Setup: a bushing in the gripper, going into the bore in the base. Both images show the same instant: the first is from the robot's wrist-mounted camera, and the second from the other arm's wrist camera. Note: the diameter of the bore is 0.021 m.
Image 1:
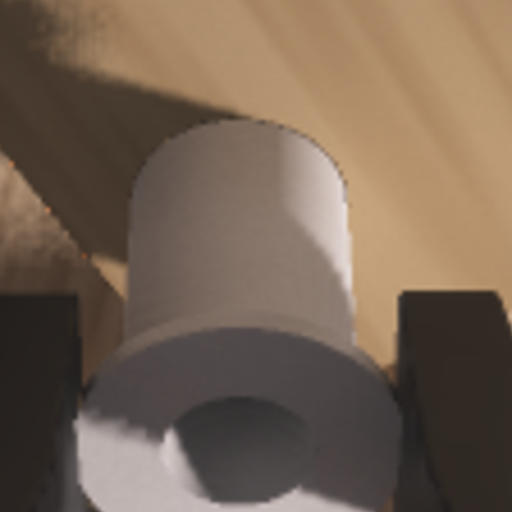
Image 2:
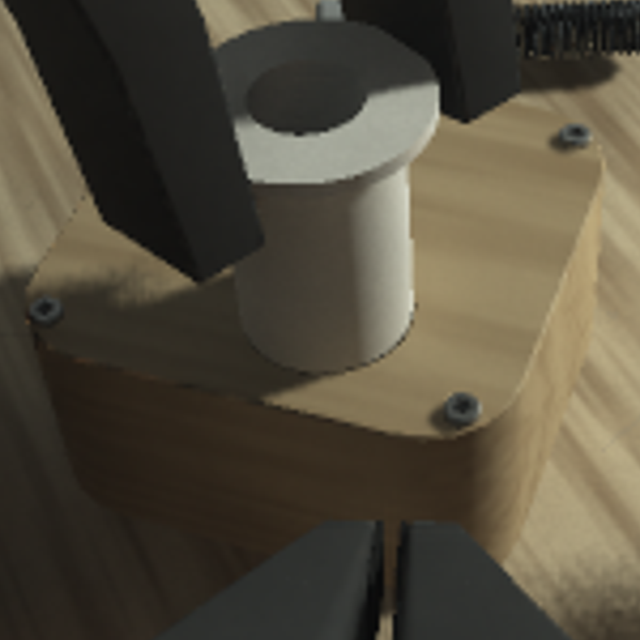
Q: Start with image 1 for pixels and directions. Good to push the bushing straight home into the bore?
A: Yes. It's lined up and straight, so guide it straight in.
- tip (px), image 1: (238, 207)
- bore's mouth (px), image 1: (239, 207)
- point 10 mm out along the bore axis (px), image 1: (239, 275)
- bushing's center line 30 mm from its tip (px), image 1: (239, 430)
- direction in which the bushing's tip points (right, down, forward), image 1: [-0.01, -0.61, 0.79]
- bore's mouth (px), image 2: (327, 308)
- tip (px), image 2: (326, 307)
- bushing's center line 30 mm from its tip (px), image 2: (308, 114)
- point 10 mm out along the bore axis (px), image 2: (321, 249)
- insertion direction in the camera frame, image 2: [0.02, 0.59, 0.80]
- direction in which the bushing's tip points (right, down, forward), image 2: [0.02, 0.59, 0.80]
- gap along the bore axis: 0.02 cm
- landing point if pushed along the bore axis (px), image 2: (326, 308)
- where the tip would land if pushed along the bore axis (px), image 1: (238, 206)
